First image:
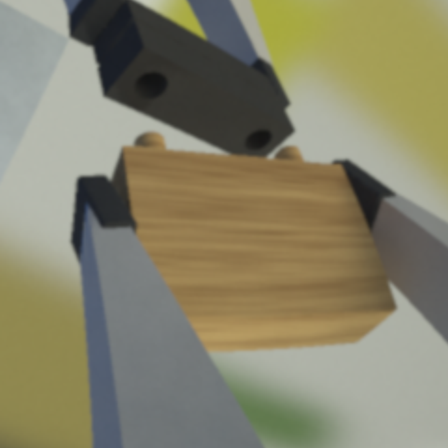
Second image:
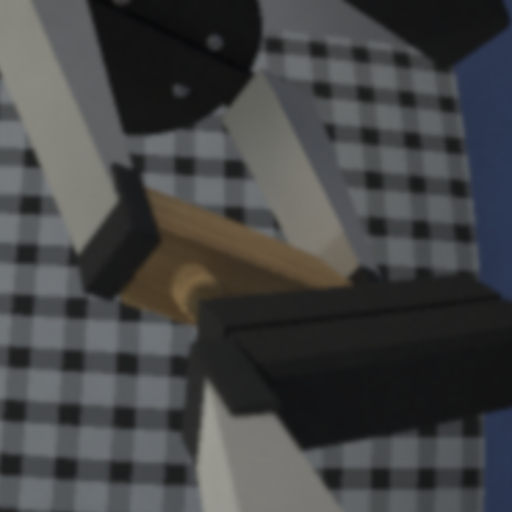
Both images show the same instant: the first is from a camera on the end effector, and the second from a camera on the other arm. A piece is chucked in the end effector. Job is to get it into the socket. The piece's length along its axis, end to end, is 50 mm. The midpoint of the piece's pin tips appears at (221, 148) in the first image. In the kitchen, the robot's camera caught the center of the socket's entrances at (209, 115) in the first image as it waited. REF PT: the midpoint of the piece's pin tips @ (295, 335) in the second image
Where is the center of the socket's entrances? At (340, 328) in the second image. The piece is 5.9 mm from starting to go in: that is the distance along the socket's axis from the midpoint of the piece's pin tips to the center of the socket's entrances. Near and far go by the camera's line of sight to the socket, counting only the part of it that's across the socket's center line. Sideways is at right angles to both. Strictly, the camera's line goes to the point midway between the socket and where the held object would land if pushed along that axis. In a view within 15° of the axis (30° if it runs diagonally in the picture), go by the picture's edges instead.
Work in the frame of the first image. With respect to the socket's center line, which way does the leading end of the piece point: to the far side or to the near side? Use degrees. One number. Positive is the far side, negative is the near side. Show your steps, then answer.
If it were straight, the piece would be seen about 52° from end-on
It's seen about 49° from end-on
Its back end leans 52 - 49 = 3° to the near side, so its leading end points to the far side
So: 3
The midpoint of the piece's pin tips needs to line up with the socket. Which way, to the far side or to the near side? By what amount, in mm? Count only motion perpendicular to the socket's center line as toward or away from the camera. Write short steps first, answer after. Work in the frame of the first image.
The first image: leading end at (221, 148), socket at (209, 115)
The second image: leading end at (295, 335), socket at (340, 328)
Let g be the gap along the axis, d the offset away from the first image's camera, and s the offset to the right in the first image
s ≈ -0.2 mm
In the first image it looks 8.7 mm out along the axis: 0.74 g + 0.67 d = 8.7
In the second image it looks 6.1 mm across the axis (down is positive): 0.93 d - 0.36 s = 6.1
Solving: g = 5.9 mm, d = 6.5 mm
So: Near side, 6.5 mm
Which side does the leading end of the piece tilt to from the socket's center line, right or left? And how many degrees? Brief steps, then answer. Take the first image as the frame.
Leading end at (221, 148)
50 mm back along its center line: (269, 333)
If it were straight, that would be at (277, 334)
The difference has a component of 7.7 px left
At about 4.98 px/mm, that's 7.7 / 4.98 = 1.5 mm
Its back end leans asin(1.5 / 50) = 2° that way, so its leading end points right
So: Right, 2 degrees
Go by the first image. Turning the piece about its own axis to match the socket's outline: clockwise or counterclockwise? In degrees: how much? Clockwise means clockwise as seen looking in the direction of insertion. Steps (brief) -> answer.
Across its leading end, its midline runs from (134, 140) to (297, 155)
Matched to the socket, that would run from (151, 112) to (277, 177)
So it's rolled about 23° counterclockwise
So: Clockwise, 23 degrees
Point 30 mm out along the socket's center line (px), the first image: (244, 213)
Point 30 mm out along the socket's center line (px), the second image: (267, 268)
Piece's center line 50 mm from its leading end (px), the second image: (207, 245)
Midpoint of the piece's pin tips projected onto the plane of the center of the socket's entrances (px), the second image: (311, 349)
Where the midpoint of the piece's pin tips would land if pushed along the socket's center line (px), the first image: (215, 131)
